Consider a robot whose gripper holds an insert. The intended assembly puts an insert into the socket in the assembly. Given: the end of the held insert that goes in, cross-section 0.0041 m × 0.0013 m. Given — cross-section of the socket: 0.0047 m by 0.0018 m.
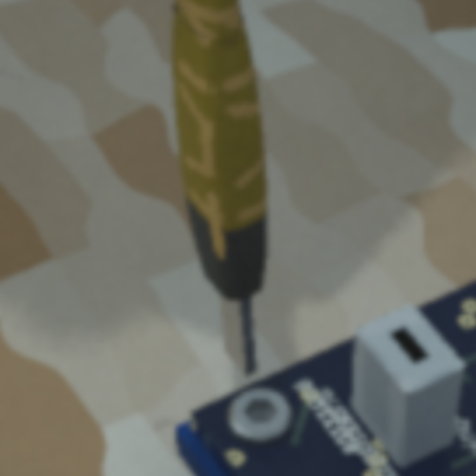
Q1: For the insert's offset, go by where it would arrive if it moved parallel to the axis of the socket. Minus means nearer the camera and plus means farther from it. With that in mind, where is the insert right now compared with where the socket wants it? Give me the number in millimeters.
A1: -3.0 mm
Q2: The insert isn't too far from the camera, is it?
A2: No, it isn't.
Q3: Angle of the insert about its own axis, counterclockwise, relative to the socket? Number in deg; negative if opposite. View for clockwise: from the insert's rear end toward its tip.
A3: +1
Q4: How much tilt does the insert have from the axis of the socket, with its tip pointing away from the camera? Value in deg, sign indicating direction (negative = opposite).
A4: -2
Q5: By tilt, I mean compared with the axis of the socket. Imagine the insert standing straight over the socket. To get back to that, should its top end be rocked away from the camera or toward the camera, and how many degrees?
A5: Toward the camera, 2 degrees.
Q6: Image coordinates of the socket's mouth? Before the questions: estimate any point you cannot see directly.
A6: (409, 344)
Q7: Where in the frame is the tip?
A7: (241, 362)
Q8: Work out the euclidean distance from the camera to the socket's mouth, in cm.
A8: 16.3 cm
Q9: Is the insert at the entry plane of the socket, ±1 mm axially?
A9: yes
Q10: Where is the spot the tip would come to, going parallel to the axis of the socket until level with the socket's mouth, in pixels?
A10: (241, 364)
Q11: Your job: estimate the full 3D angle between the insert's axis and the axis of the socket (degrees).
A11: 3
